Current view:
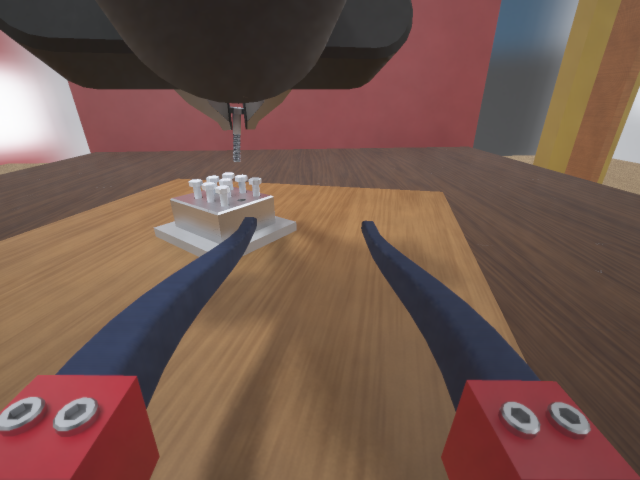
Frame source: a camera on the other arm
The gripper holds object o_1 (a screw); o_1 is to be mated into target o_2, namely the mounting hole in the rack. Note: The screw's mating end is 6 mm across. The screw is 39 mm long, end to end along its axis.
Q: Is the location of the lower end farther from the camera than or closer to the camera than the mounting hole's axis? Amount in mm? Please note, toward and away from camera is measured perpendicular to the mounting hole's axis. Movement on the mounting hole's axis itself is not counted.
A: Can't tell exactly from this view: probably between 8.0 mm closer and 5.0 mm farther. A closer look or another angle would help.

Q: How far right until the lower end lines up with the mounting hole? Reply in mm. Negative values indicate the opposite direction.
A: 0.0

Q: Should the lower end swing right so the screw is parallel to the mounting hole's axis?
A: Yes

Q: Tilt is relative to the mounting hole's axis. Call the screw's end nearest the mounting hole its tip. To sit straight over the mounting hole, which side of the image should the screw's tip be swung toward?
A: Right

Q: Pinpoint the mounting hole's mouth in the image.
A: (241, 200)

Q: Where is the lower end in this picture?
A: (236, 161)

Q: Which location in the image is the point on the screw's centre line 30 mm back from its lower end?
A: (236, 120)

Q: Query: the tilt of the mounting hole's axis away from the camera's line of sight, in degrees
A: 74°

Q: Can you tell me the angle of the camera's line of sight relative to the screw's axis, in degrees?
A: 79°

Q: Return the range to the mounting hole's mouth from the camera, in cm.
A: 25.9 cm

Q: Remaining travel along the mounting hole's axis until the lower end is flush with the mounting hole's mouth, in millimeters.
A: 31.3 mm

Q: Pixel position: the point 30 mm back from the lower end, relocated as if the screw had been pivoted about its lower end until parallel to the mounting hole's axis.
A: (231, 120)

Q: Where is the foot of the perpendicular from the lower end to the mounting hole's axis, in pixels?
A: (236, 161)

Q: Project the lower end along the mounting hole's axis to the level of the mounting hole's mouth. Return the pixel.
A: (241, 199)
